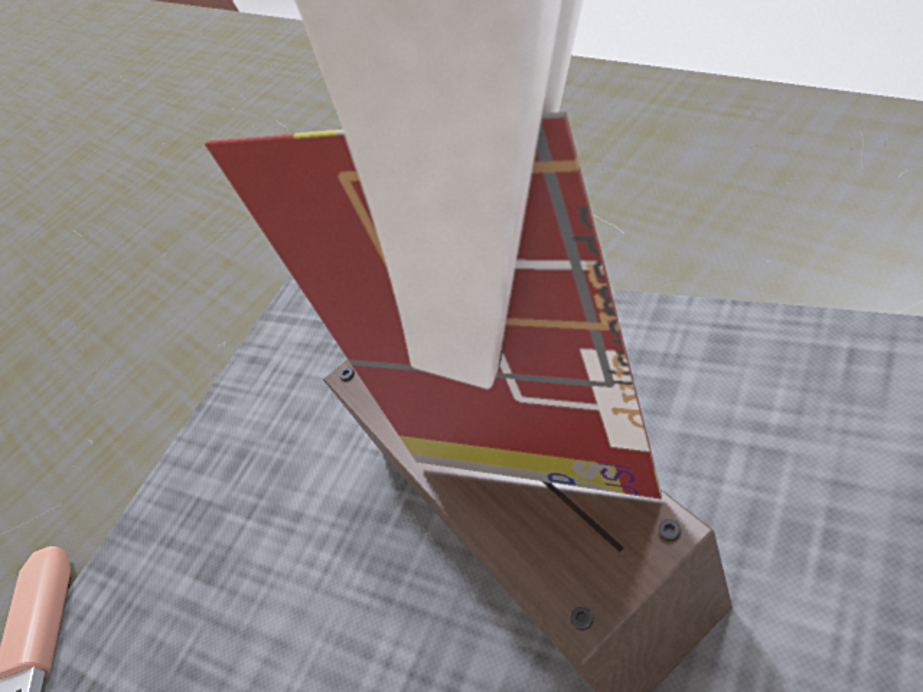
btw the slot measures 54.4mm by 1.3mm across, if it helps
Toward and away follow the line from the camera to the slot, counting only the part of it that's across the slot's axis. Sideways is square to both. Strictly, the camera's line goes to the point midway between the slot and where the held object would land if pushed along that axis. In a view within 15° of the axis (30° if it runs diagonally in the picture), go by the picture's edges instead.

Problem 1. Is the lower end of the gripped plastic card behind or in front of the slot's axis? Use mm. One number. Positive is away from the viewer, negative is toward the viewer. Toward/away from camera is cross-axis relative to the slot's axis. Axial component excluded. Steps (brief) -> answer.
Leading end at (530, 478), slot at (529, 467)
Gap along the axis ≈ 1.8 mm
Pushed straight in, it lands at (532, 482)
Its miss has a component of 14.5 px toward the viewer
Scale that way ≈ 4.04 px/mm
Offset = 14.5 / 4.04 = 3.6 mm
Answer: -3.6
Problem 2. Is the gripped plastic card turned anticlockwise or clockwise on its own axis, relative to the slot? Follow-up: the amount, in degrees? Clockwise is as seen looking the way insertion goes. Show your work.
Across its leading end, its midline runs from (422, 461) to (655, 497)
Matched to the slot, that would run from (459, 413) to (619, 559)
So it's rolled about 32° anticlockwise
Answer: Anticlockwise, 32 degrees
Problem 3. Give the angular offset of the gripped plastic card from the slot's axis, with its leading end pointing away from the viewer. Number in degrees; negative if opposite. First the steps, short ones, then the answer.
If it were straight, the gripped plastic card would be seen about 34° from end-on
It's seen about 34° from end-on
Its top leans 34 - 34 = 0°
Answer: 0
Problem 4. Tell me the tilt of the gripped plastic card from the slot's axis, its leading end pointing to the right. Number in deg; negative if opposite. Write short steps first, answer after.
Leading end at (530, 478)
20 mm back along its center line: (504, 423)
If it were straight, that would be at (500, 425)
The difference has a component of 4.0 px to the right
At about 5.32 px/mm, that's 4.0 / 5.32 = 0.8 mm
Its top leans asin(0.8 / 20) = 2° that way, so its leading end points to the left
Answer: -2
